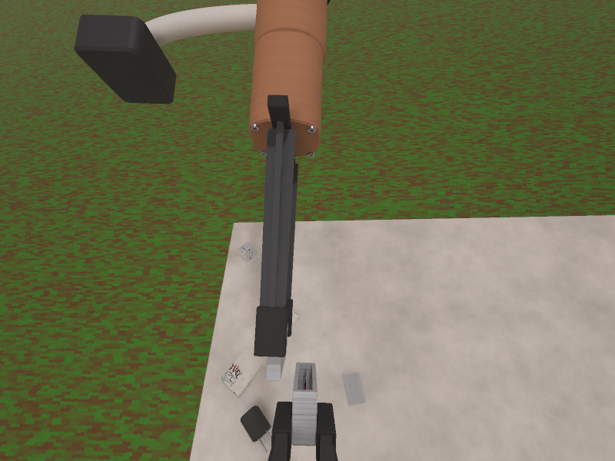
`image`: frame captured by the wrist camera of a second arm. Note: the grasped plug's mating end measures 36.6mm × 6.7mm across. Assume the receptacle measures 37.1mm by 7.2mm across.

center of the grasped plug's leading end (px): (277, 367)
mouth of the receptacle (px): (305, 375)
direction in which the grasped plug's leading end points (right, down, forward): [-0.02, 1.00, -0.09]
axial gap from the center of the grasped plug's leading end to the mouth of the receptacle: 0.0029 m
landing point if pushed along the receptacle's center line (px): (277, 372)
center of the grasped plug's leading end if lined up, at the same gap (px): (305, 369)

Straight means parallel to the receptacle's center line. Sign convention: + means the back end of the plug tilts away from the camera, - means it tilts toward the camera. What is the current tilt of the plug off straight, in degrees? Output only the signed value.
-1.6

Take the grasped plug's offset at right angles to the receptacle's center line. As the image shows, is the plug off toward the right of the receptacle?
No

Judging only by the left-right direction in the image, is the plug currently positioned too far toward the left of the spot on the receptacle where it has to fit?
Yes

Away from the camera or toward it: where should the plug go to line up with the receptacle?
Toward it

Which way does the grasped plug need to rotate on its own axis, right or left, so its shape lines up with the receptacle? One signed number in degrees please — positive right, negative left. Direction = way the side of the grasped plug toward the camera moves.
0.0

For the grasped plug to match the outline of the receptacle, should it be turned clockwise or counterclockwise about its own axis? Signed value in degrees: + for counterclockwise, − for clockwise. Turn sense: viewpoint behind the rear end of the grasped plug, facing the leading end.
0.0

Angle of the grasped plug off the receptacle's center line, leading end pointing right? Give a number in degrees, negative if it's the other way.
0.5
